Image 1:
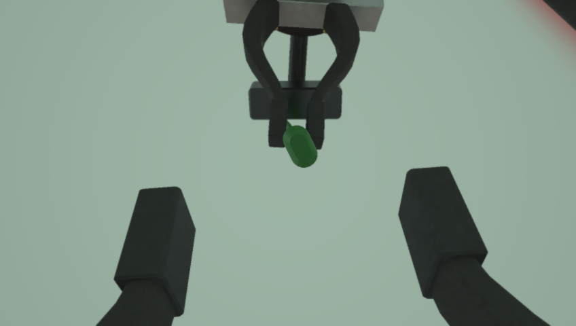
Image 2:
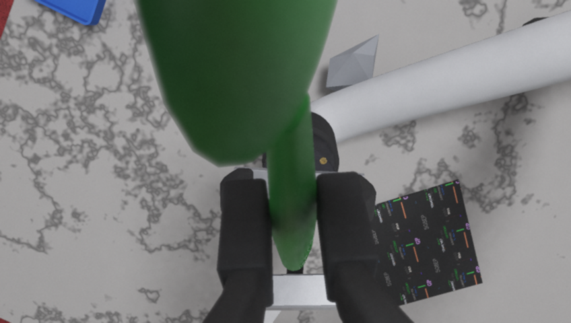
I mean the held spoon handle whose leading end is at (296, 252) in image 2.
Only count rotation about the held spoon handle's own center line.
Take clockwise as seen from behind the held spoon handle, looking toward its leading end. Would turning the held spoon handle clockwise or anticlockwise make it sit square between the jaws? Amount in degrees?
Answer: Anticlockwise, 30 degrees

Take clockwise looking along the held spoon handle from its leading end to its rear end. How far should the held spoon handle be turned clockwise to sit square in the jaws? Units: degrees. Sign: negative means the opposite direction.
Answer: +30

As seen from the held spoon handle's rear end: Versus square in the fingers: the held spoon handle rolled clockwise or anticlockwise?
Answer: Clockwise
